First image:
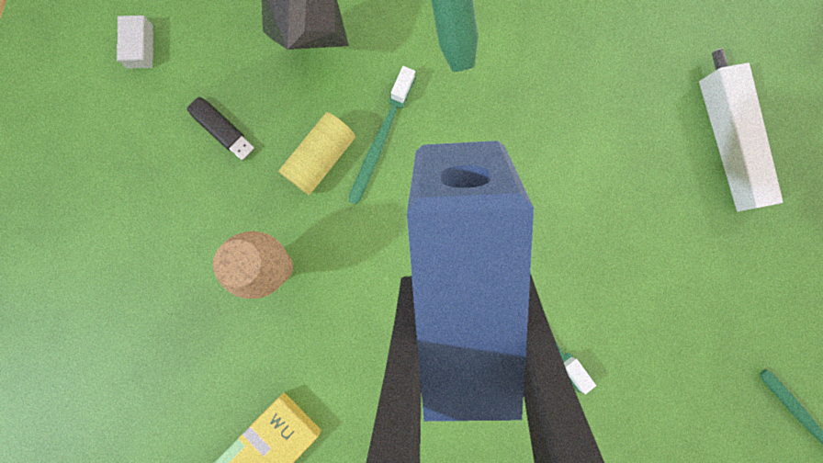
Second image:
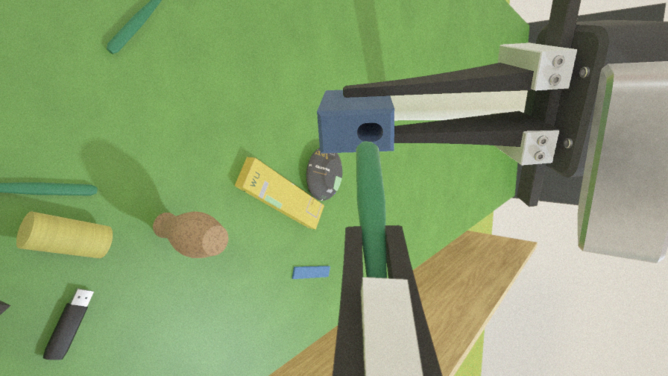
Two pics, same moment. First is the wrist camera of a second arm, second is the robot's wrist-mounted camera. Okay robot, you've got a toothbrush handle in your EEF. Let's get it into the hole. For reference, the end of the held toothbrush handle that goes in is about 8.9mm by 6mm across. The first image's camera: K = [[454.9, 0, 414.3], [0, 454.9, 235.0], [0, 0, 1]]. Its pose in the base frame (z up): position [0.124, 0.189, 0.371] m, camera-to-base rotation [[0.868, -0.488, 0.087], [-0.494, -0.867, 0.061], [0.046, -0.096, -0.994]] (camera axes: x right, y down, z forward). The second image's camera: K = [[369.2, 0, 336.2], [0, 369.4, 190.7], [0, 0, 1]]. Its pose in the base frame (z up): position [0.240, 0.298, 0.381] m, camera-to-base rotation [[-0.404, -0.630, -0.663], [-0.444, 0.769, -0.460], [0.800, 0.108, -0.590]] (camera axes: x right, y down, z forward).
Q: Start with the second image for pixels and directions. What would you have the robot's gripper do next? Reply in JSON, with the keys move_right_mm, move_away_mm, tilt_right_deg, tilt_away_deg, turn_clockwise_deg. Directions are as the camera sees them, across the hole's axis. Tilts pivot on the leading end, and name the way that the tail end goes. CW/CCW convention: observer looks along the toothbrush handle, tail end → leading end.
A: {"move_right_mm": 1.6, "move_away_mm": 0.1, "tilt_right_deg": 0, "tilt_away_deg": -8, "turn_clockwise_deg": -6}
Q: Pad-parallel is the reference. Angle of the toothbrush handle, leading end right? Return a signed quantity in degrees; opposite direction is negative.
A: 0
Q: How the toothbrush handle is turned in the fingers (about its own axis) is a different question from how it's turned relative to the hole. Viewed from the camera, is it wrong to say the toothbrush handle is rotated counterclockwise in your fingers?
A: Yes
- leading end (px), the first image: [463, 67]
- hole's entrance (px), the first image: [465, 175]
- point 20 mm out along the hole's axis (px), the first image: [463, 51]
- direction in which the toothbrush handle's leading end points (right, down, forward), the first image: [0.21, 0.87, 0.45]
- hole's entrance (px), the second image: [369, 132]
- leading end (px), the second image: [367, 145]
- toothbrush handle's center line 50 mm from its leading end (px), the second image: [373, 228]
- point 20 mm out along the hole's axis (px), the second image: [371, 147]
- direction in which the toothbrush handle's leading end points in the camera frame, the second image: [0.03, -0.57, 0.82]
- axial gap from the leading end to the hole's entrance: 1.74 cm
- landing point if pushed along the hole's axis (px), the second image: [366, 132]
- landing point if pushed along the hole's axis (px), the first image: [465, 172]
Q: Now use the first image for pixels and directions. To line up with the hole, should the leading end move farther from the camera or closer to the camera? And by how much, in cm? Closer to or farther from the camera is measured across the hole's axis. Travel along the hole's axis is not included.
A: closer, 0.16 cm
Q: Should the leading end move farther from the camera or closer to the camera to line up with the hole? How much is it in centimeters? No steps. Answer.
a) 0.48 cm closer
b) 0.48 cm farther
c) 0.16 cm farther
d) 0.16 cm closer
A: d
